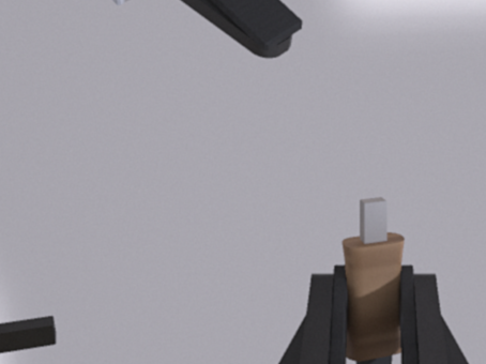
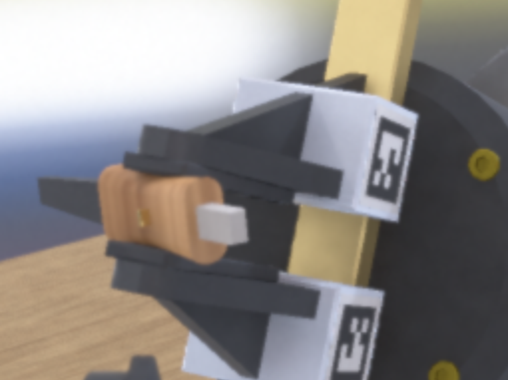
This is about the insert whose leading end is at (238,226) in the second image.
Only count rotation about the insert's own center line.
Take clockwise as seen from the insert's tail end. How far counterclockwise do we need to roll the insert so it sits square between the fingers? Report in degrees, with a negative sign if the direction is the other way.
21

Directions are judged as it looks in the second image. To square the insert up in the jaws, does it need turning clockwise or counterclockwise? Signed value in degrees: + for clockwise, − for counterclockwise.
21

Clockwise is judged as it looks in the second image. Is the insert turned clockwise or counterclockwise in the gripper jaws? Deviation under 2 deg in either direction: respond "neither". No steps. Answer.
Counterclockwise
